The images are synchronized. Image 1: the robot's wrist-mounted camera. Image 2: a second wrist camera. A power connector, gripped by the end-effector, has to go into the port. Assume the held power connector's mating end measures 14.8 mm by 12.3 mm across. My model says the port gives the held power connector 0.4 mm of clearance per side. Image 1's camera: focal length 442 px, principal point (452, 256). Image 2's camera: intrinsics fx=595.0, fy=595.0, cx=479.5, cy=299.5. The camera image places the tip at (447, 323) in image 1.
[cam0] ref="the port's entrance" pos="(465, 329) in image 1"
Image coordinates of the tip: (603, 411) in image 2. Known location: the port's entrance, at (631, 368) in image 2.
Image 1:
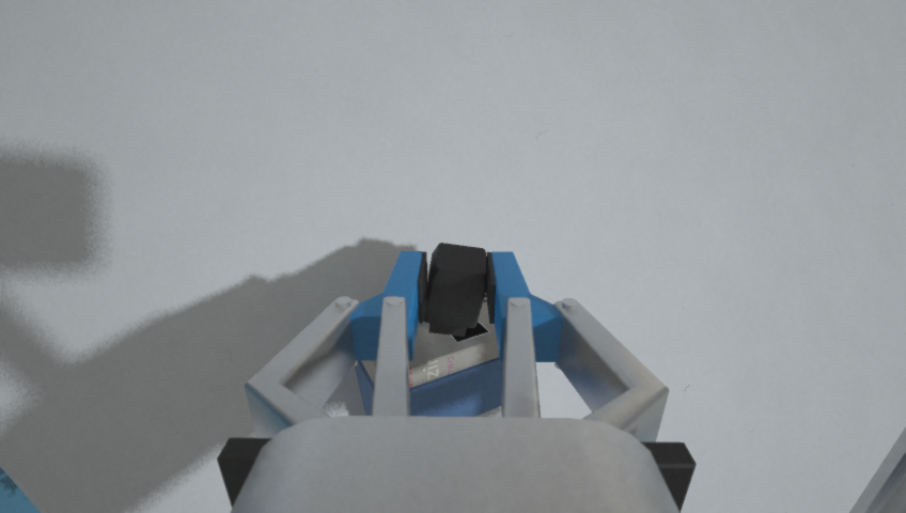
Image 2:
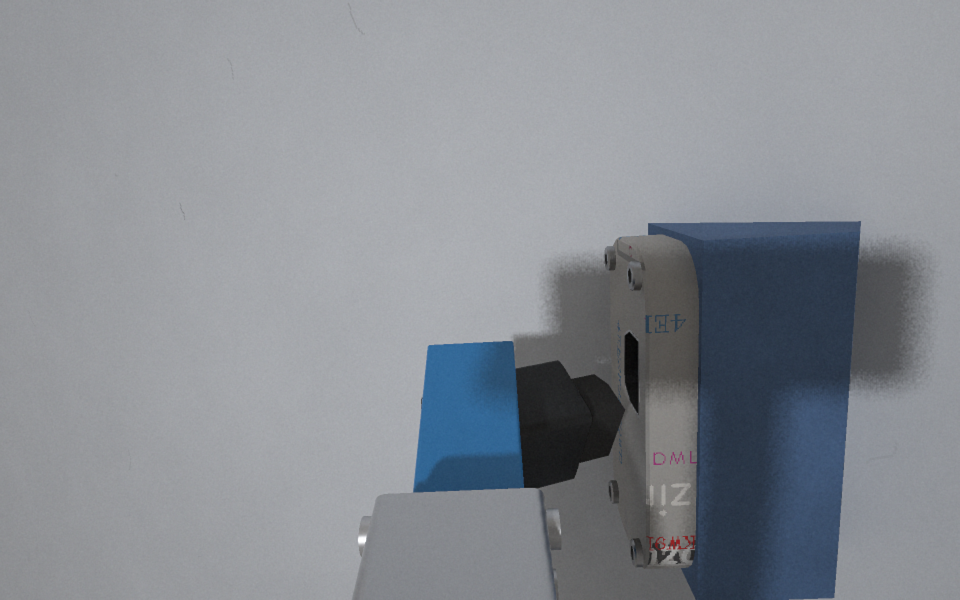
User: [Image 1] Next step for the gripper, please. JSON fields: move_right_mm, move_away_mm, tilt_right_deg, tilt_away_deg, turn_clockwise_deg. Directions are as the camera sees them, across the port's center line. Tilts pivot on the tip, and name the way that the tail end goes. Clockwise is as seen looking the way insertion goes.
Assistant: {"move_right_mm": 8.0, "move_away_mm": 4.4, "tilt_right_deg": -8, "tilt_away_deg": 19, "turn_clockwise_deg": -29}
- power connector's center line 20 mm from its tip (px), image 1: (454, 291)
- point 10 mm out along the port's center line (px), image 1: (466, 309)
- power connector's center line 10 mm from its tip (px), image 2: (561, 420)
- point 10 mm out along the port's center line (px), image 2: (583, 371)
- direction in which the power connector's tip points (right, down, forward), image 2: [0.94, -0.15, 0.30]
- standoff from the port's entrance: 6.0 mm
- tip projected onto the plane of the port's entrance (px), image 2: (631, 409)
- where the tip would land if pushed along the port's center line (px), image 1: (447, 334)
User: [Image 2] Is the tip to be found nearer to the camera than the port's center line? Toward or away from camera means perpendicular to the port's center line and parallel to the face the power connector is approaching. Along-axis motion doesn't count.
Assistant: no
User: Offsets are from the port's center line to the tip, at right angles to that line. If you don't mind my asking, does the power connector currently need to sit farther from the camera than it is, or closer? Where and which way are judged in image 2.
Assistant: closer
